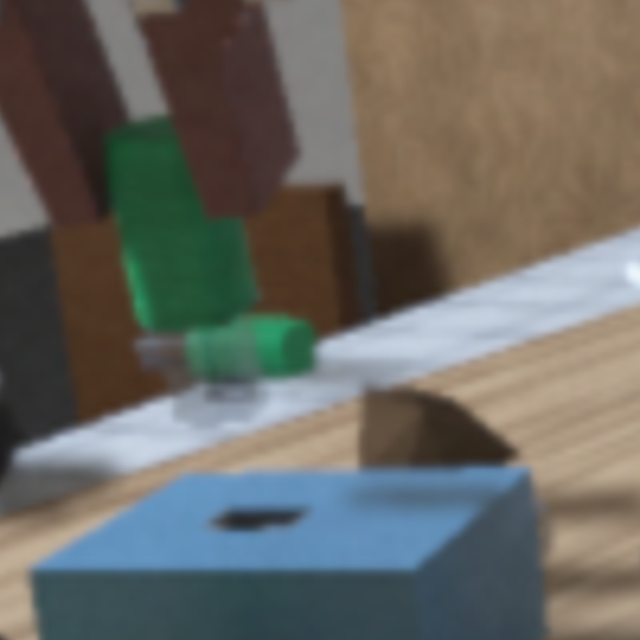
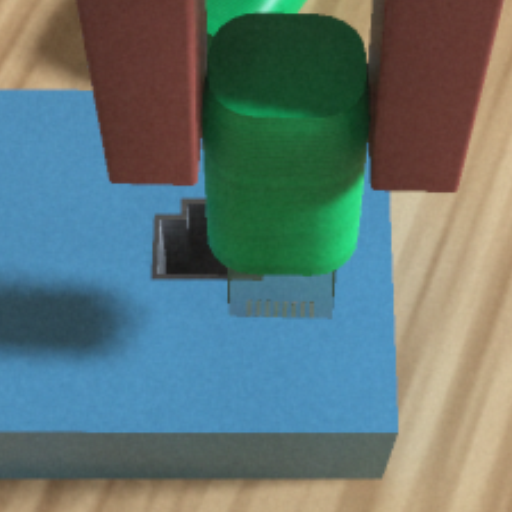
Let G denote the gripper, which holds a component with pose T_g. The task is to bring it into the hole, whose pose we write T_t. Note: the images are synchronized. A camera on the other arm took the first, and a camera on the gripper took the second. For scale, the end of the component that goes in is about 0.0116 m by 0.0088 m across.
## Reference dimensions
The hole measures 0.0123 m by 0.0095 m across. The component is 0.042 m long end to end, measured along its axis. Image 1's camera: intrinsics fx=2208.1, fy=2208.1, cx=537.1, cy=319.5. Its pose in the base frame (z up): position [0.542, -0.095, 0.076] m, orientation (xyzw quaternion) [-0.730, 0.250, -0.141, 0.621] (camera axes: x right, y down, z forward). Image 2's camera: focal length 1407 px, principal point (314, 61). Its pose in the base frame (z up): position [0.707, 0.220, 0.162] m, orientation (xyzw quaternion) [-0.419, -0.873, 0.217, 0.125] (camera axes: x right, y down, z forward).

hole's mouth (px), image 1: (258, 517)
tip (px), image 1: (222, 413)
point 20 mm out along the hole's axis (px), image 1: (240, 375)
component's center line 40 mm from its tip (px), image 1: (162, 142)
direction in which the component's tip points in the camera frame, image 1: [0.15, 0.93, 0.34]
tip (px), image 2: (280, 292)
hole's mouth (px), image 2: (208, 247)
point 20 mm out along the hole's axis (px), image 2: (202, 181)
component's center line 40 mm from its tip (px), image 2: (287, 77)
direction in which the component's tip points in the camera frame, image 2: [-0.03, 0.62, 0.78]
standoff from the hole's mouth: 0.012 m
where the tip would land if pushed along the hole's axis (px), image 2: (279, 326)
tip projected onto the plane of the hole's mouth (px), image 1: (233, 496)
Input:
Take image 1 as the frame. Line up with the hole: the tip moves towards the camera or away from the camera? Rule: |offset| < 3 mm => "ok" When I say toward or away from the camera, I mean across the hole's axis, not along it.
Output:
towards
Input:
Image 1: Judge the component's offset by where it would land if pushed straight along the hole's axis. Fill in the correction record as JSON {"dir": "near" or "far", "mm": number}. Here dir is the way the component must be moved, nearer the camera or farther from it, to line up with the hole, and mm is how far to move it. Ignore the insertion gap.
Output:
{"dir": "near", "mm": 13}
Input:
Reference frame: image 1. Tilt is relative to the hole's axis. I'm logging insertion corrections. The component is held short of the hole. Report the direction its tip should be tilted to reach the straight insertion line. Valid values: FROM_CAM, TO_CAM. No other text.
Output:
TO_CAM
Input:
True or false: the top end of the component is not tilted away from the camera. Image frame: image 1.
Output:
True
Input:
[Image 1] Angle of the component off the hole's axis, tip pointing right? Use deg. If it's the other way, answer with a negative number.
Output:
4
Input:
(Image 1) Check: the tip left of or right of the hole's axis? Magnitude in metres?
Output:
left, 0.003 m
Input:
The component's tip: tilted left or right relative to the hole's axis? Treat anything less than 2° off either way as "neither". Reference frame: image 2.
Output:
neither
